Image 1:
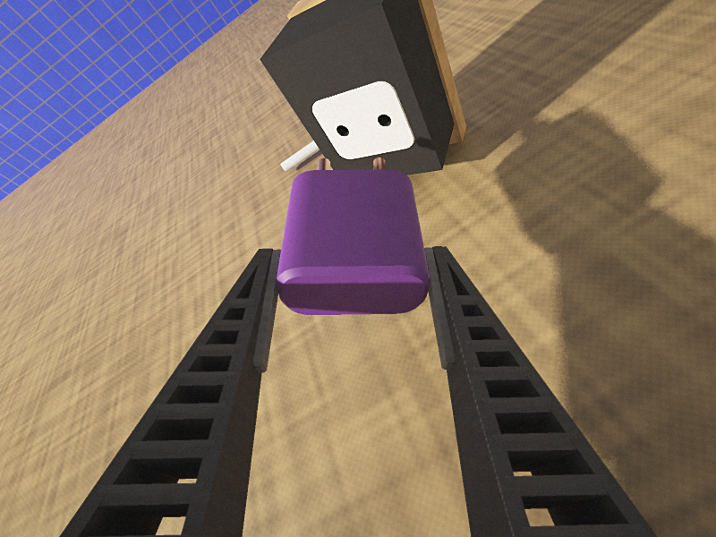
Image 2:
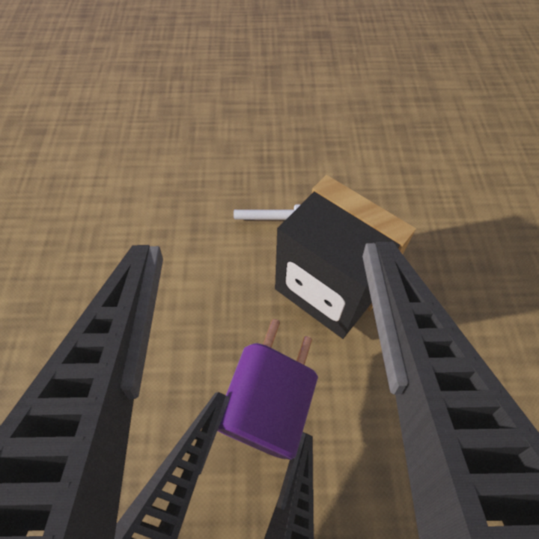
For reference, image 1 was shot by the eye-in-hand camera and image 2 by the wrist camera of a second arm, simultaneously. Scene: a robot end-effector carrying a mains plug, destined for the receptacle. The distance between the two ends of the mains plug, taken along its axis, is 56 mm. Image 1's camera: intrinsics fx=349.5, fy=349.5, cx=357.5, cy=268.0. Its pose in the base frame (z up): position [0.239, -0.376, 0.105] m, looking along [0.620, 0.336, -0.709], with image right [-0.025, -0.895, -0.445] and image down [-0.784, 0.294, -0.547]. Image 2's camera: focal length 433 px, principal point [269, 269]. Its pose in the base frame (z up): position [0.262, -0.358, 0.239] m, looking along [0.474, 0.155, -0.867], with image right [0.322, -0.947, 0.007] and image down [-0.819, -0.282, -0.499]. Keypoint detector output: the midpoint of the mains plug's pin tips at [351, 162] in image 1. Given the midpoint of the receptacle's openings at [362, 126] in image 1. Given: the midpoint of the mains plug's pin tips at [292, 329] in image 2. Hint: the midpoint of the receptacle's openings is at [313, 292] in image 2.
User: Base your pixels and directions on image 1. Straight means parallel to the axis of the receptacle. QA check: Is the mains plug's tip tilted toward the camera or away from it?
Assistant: The tip is tilted 16° away from the camera.
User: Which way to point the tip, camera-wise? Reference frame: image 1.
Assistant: Toward the camera.
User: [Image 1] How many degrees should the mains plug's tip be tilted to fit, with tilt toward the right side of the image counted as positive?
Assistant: 14°
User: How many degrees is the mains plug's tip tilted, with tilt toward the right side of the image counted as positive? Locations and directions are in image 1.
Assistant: -14°
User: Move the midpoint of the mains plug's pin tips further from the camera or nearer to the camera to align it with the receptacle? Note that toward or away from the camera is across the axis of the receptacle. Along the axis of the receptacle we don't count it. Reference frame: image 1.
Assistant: further
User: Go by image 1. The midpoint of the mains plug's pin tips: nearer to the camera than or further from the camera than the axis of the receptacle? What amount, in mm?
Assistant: nearer, 5 mm
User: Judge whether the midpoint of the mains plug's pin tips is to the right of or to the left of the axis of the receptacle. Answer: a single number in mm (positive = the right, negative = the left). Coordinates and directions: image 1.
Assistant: 2
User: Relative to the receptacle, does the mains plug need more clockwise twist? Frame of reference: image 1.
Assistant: No.
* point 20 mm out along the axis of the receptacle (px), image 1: [346, 161]
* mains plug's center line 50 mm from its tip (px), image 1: [353, 276]
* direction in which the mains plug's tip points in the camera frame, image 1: [-0.02, -0.77, 0.63]
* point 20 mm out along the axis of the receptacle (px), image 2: [289, 319]
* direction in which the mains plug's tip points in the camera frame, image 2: [0.32, -0.81, 0.49]
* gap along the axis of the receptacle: 24 mm
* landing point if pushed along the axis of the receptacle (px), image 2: [321, 295]
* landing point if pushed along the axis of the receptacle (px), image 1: [370, 118]
